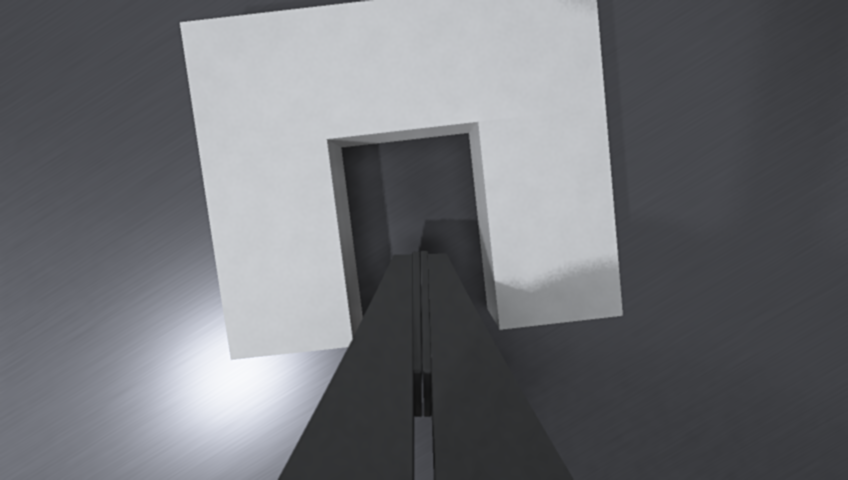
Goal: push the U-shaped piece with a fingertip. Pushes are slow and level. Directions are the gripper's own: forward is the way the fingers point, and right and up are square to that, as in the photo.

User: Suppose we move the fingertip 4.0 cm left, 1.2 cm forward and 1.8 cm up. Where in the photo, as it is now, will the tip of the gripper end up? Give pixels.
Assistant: (232, 174)

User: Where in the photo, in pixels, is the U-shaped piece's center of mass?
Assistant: (406, 156)

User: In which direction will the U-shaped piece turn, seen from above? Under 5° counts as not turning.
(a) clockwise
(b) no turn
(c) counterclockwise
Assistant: a

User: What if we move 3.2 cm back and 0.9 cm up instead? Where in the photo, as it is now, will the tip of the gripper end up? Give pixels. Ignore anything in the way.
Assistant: (424, 366)
